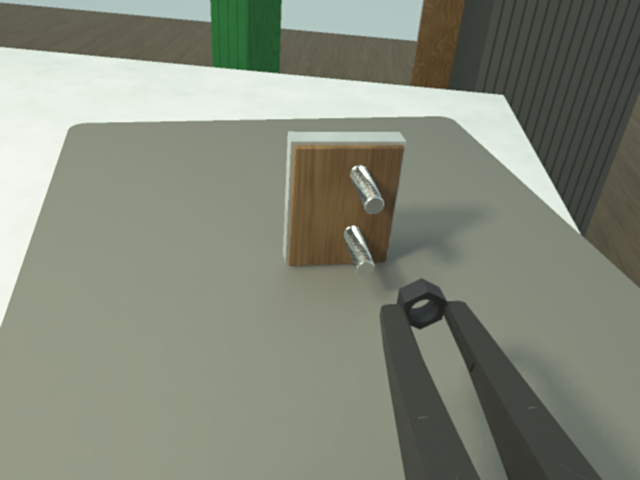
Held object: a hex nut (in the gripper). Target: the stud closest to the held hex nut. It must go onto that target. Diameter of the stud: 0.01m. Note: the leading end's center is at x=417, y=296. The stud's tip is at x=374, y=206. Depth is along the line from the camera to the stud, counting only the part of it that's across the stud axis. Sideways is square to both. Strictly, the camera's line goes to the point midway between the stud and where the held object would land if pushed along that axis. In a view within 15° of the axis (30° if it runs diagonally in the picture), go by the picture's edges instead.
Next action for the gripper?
It's lined up and straight, so slide it straight on.

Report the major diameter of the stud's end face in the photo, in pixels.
20 px

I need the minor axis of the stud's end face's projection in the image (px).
16 px

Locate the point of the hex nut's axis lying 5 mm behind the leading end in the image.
x=421, y=305

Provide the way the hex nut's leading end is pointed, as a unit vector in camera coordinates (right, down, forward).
[-0.16, -0.55, 0.82]

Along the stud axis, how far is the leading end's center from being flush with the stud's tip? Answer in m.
0.0690 m

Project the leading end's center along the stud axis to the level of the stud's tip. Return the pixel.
x=374, y=206

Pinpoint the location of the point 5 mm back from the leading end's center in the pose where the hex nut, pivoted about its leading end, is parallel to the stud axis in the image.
x=421, y=305
